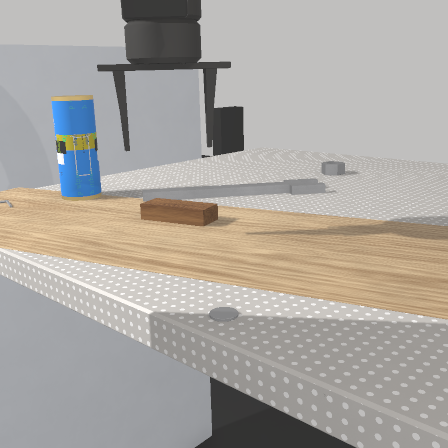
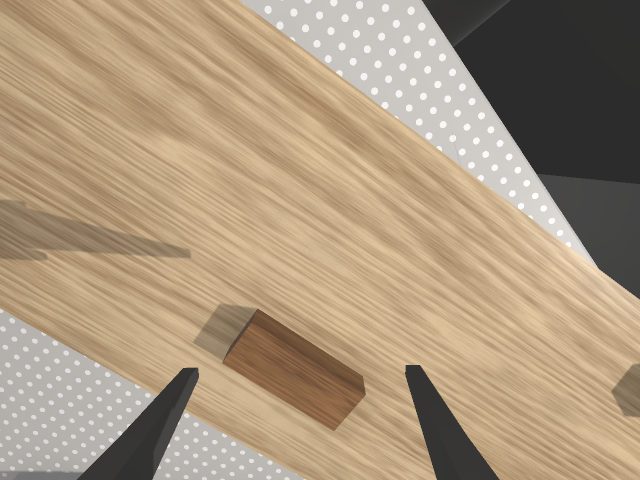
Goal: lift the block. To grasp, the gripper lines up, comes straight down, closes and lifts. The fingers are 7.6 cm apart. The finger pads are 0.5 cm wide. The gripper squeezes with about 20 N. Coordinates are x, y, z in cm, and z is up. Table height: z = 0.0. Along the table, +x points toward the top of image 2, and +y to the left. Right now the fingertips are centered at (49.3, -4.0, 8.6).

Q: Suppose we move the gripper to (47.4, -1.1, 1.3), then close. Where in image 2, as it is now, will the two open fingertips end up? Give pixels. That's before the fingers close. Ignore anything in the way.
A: (195, 322) and (324, 320)

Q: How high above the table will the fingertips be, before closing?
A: 1.3 cm

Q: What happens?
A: It slips out as the fingers close.

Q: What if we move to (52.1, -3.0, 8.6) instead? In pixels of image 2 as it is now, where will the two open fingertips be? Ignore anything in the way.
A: (163, 301) and (381, 298)

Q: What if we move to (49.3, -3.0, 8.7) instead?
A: (172, 372) and (379, 369)

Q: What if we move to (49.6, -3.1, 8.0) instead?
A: (179, 353) and (377, 350)

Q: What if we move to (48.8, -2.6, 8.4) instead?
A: (165, 380) and (366, 377)

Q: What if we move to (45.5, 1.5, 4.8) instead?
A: (123, 390) and (273, 388)

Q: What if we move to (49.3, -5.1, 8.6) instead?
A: (229, 372) and (436, 369)

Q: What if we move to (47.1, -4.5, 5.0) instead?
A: (238, 365) and (396, 363)
